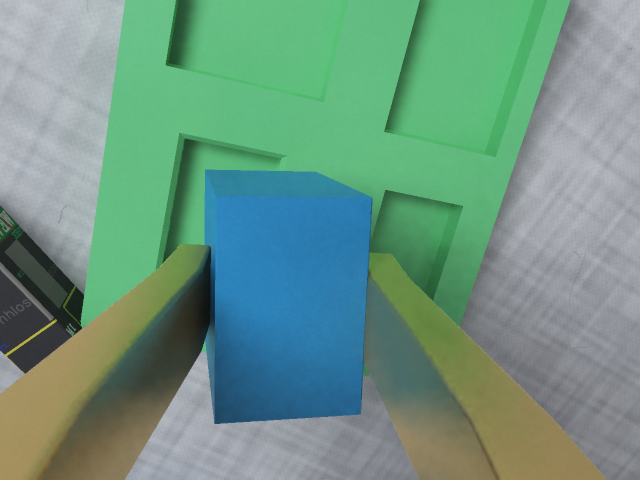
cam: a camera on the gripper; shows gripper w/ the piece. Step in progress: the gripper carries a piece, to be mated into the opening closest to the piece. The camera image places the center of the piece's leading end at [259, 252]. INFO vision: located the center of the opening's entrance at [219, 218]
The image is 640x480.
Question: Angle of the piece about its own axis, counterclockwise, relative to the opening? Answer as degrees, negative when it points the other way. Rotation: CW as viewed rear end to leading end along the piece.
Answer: 10

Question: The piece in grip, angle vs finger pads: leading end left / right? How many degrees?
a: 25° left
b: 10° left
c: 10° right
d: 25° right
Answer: b

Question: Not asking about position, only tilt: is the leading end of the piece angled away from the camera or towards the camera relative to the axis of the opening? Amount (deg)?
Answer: 8° away

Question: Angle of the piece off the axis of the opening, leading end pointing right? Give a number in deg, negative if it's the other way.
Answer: -5

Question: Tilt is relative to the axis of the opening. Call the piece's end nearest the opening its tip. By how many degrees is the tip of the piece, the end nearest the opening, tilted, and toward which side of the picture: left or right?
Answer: 5° to the left

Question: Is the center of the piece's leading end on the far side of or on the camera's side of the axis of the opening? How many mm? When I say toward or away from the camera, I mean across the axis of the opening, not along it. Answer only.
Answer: 0 mm

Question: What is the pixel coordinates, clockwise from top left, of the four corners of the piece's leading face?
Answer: [204, 169], [315, 171], [310, 329], [204, 332]

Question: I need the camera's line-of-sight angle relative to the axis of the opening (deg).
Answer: 18

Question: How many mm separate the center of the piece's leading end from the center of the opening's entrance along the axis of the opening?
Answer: 39 mm

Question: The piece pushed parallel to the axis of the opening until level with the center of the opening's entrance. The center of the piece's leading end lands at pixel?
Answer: [255, 216]
